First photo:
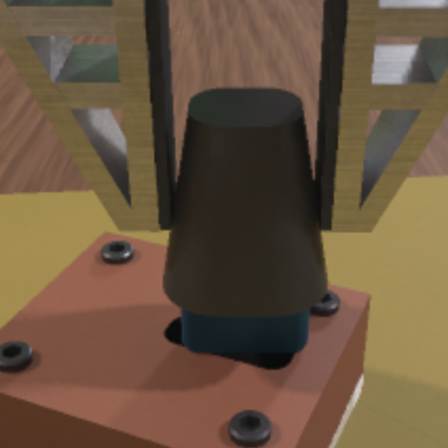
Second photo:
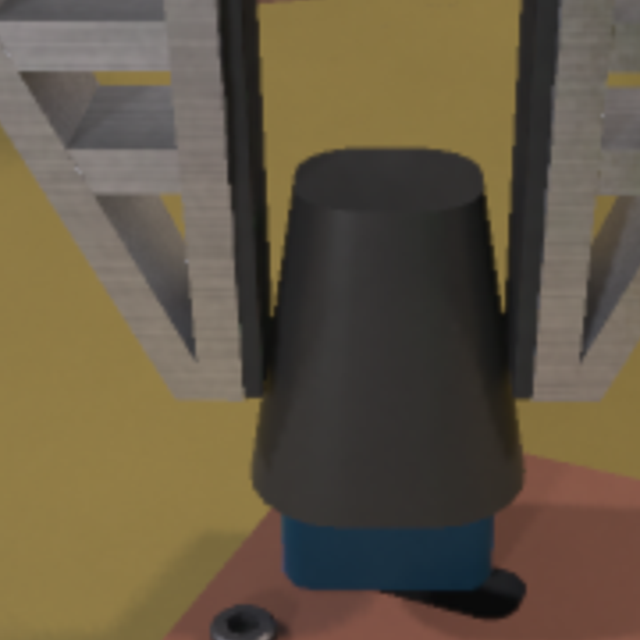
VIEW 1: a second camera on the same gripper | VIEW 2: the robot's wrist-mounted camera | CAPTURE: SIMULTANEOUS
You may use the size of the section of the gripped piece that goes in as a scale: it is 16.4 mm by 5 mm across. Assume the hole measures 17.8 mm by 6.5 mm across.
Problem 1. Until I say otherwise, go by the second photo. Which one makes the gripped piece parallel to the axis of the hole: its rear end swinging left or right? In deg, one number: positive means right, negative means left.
0.0
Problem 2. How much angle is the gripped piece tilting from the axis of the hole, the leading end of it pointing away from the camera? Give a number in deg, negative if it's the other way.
0.0
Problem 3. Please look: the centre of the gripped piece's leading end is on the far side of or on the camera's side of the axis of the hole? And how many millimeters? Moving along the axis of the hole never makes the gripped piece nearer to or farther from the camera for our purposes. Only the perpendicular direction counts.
0 mm
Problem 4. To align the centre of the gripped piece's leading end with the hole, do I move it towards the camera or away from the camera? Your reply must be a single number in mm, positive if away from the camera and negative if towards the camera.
0
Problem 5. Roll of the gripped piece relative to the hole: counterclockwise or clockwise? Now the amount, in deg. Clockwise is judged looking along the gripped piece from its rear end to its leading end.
22.6° counterclockwise
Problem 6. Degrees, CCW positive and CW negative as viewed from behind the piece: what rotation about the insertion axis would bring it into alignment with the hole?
-22.6°
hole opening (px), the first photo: (228, 341)
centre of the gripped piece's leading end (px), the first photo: (245, 341)
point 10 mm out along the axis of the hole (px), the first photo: (228, 278)
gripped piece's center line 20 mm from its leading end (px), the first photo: (245, 209)
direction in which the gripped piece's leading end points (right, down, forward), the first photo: [0.00, 0.84, 0.54]
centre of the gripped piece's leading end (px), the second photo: (387, 570)
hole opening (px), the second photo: (414, 573)
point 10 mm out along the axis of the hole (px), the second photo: (416, 468)
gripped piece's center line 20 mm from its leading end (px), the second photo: (388, 349)
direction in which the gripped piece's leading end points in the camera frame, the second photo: [0.00, 0.84, 0.54]
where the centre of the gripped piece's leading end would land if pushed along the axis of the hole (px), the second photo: (387, 572)
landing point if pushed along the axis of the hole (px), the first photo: (245, 342)
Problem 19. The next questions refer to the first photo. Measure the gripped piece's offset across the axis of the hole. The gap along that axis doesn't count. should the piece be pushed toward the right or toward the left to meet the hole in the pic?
toward the left
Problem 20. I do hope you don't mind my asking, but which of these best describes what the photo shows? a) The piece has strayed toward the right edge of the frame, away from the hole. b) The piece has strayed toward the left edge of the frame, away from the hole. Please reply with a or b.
a
